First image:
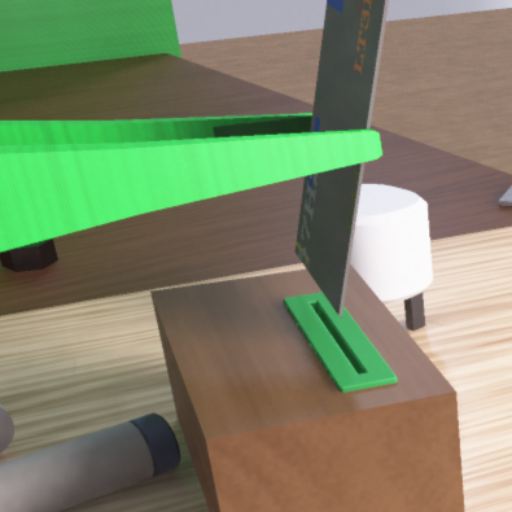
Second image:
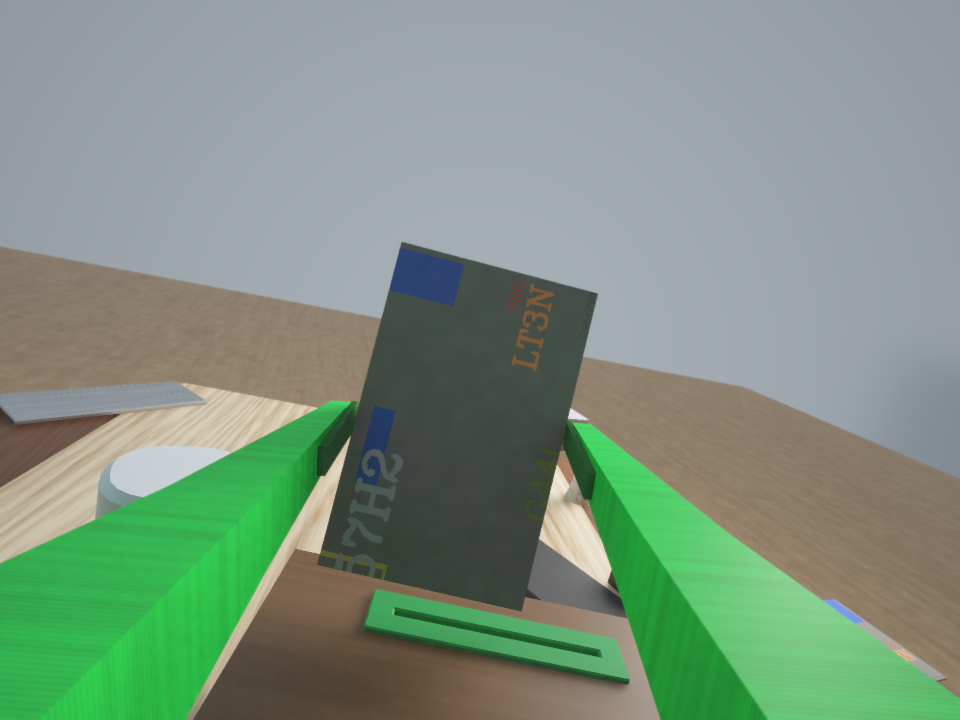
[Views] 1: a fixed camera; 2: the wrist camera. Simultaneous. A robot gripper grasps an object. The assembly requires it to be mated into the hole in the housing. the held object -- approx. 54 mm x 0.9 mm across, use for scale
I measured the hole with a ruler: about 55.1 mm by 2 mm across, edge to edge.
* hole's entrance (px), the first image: (335, 334)
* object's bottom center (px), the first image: (316, 282)
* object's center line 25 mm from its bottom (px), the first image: (328, 198)
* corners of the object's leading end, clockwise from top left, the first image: (295, 254), (298, 254), (340, 315), (337, 314)
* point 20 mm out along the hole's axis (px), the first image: (326, 265)
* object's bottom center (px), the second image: (420, 588)
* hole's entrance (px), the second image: (498, 632)
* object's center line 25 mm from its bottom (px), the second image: (444, 492)
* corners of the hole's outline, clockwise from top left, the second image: (396, 608), (597, 650), (598, 655), (395, 613)
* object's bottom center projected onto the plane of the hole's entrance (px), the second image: (414, 612)
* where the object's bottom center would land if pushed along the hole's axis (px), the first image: (320, 306)
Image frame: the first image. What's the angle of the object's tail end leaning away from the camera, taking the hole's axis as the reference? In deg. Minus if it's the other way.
2
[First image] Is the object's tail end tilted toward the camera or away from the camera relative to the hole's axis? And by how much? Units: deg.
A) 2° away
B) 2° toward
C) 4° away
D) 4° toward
A
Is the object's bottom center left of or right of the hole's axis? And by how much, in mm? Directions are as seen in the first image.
3.3 mm left
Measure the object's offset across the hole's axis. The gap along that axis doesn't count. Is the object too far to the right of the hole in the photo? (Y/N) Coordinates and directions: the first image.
N
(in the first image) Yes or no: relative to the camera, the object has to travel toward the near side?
Yes
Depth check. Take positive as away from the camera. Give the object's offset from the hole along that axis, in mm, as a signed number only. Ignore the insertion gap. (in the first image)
+22.2
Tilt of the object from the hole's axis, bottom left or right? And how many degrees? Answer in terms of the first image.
14° left
